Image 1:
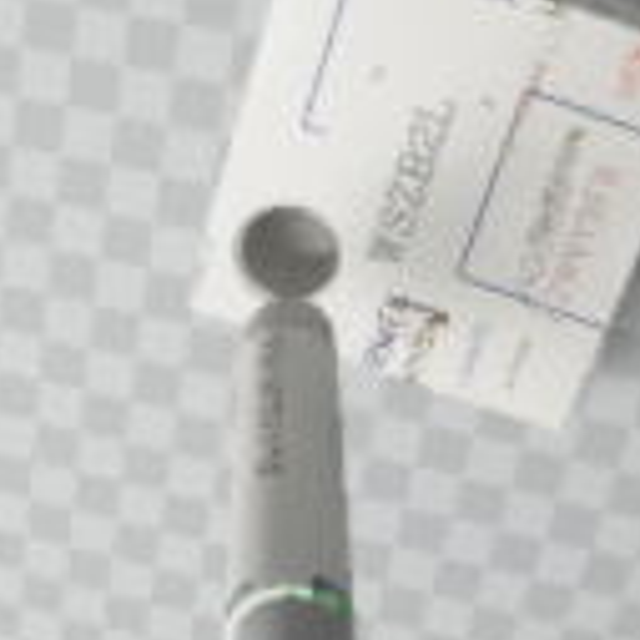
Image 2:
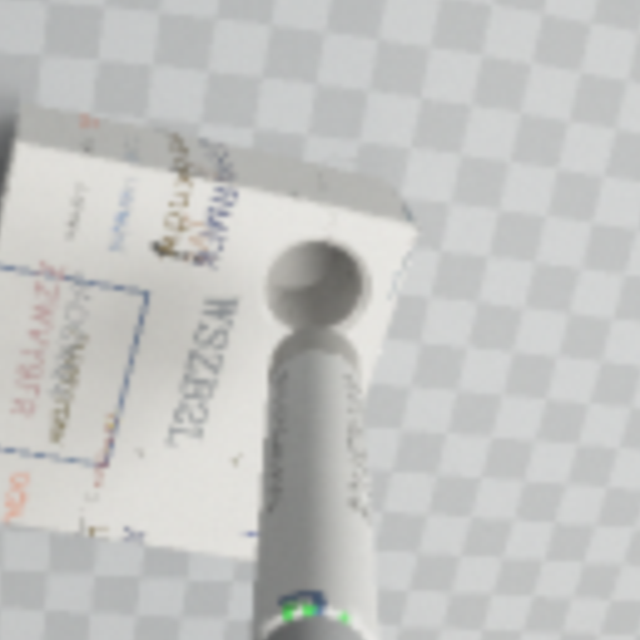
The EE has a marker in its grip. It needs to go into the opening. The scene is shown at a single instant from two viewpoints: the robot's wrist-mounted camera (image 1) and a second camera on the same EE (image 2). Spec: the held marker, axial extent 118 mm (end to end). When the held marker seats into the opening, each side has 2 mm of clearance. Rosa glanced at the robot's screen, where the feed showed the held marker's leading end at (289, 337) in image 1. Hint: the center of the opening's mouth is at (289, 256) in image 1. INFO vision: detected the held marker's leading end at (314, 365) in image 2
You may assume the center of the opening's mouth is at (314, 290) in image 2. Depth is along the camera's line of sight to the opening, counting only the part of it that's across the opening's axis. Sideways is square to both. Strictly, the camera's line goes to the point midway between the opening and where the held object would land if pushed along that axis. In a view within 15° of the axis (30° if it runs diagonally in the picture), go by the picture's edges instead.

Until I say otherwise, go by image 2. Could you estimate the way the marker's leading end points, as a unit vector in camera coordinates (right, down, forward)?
[0.01, -0.53, 0.85]
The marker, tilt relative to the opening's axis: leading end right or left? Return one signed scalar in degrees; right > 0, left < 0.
9
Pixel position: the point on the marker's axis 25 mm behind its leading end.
(314, 432)
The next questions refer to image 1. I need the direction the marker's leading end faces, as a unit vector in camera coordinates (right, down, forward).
[0.01, -0.53, 0.85]
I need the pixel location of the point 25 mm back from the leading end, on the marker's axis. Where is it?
(289, 406)
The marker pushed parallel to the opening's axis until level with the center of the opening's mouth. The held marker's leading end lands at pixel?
(319, 261)
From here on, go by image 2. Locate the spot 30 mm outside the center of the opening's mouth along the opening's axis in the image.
(342, 353)
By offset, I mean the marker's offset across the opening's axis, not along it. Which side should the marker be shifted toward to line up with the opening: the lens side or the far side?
the far side
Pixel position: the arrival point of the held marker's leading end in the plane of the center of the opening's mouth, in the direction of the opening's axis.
(284, 289)
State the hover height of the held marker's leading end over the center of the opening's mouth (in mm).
35.8 mm
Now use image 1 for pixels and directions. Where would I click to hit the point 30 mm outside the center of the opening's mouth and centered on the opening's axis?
(261, 317)
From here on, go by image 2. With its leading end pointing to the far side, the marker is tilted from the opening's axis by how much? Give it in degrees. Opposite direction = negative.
4
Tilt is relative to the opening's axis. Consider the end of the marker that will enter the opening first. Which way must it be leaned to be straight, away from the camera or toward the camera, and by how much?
Toward the camera, 4°
